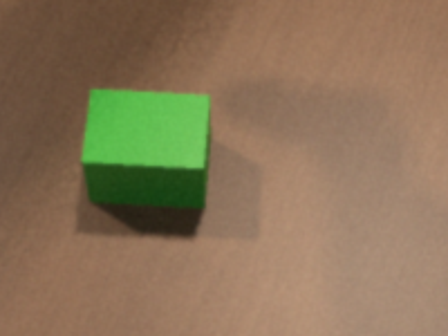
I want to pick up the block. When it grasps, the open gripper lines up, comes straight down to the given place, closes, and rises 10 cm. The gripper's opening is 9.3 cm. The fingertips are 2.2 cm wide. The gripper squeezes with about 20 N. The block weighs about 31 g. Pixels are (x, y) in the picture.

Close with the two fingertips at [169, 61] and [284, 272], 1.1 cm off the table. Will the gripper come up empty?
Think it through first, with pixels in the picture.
Way in: clear.
The fingers overlap it by 1.8 cm from their tips.
They meet a corner or a slope.
That's too steep for friction to hold.
Answer: Yes.
